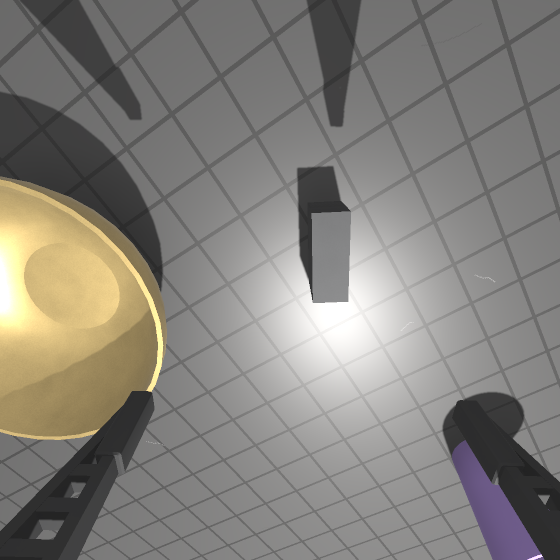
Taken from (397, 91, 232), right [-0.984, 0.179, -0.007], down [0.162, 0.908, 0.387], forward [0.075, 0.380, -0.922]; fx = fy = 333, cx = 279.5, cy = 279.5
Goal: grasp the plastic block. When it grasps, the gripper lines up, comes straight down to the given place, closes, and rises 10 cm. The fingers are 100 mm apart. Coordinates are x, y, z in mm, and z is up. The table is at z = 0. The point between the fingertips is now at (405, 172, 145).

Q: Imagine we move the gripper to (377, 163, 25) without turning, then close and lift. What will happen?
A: It's held firmly, and lifts cleanly.

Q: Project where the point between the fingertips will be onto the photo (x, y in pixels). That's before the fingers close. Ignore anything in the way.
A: (333, 252)

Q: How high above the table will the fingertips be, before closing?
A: 25 mm
